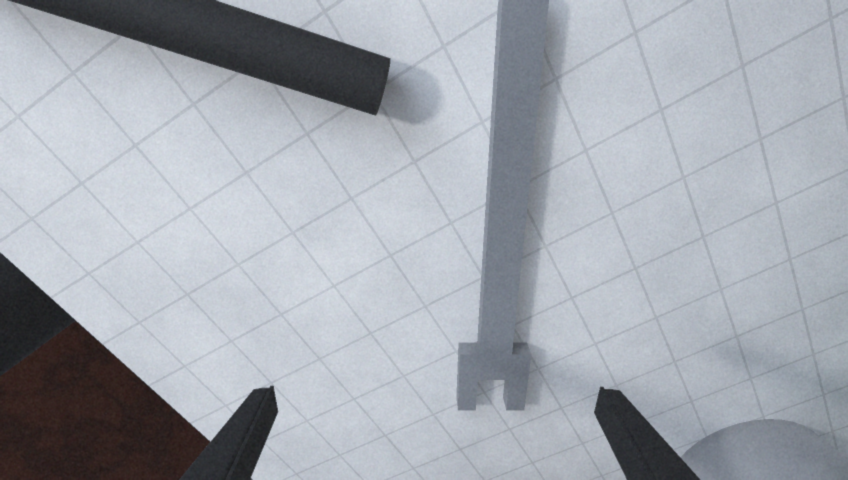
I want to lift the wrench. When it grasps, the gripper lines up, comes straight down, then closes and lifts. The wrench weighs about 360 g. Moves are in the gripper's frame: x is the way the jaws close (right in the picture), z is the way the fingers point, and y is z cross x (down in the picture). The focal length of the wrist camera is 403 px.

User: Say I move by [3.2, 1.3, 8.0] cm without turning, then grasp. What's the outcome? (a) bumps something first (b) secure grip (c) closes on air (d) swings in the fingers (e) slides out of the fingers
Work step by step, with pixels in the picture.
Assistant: Open fingertips: [389, 303] and [592, 304]
Their height above the table: 0.5 cm
Way in: clear.
The fingers overlap it by 0.6 cm from their tips.
Width at the pads: 1.7 cm
Once gripped, the pads press on it head-on.
Weight: about 360 g
Center of mass: [501, 258], 2.8 cm horizontally from the middle of where it's gripped
The pads can hold that.
Answer: b
